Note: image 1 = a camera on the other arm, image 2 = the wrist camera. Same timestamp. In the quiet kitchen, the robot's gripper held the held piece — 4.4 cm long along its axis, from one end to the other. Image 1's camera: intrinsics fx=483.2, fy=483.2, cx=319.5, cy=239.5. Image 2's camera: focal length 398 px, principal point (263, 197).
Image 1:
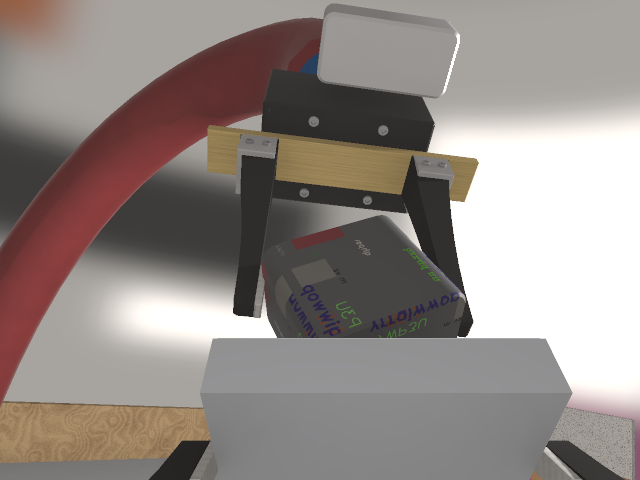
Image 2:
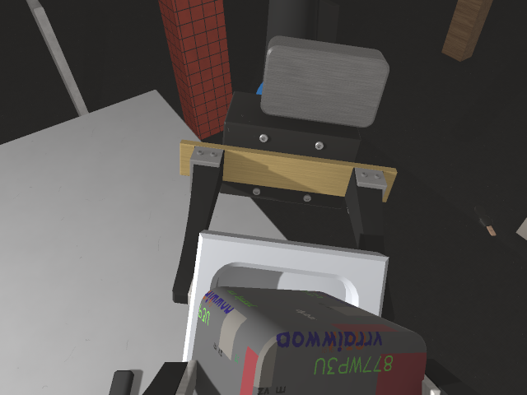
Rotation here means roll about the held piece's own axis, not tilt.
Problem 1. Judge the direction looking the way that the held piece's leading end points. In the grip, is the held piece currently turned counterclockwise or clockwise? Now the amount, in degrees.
Clockwise, 9.3°

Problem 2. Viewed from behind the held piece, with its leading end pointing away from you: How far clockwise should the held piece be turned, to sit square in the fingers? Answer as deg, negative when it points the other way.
-9.3

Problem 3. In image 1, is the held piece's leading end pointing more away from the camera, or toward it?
Toward

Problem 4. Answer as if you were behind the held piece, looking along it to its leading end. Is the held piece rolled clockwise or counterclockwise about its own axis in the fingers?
Clockwise
